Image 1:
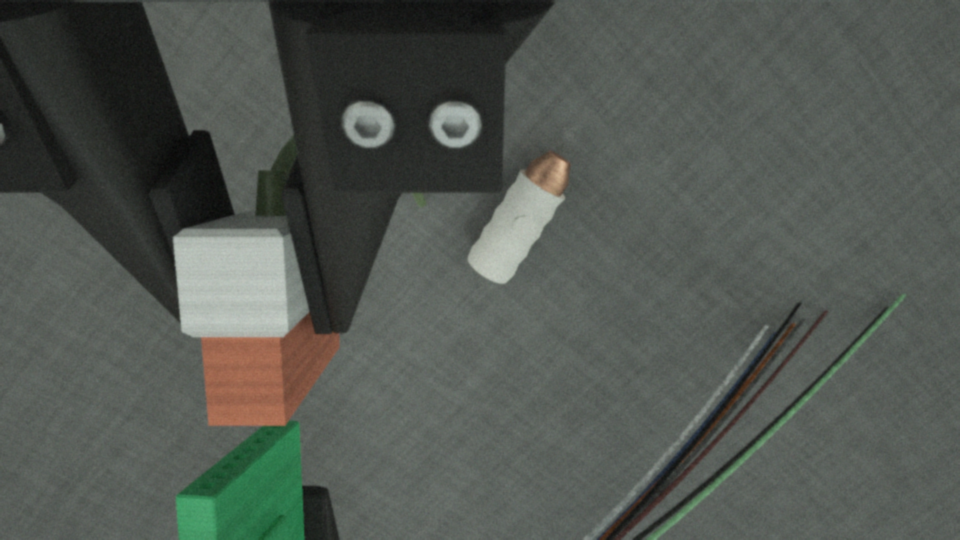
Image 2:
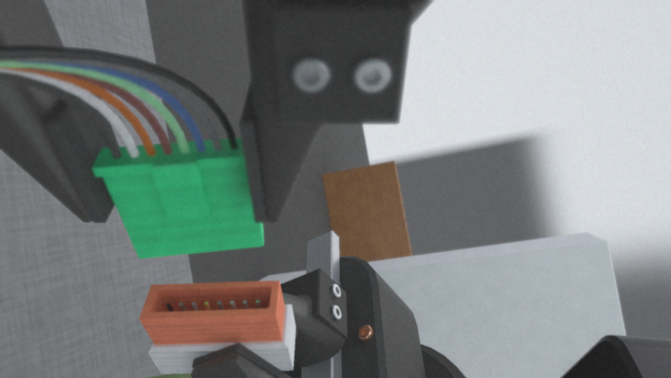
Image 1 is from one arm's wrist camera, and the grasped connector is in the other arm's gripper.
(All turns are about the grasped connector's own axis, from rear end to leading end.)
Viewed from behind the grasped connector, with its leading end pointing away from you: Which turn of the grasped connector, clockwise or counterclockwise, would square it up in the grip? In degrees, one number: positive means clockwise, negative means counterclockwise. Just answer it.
8
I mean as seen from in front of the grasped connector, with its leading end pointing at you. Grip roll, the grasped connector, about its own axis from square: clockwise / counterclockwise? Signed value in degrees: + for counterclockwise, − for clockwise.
-8
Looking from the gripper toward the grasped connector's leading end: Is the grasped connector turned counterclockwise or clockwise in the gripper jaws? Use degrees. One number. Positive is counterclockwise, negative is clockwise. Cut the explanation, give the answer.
8
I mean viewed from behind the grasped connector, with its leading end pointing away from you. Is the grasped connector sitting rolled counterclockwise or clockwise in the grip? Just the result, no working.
counterclockwise
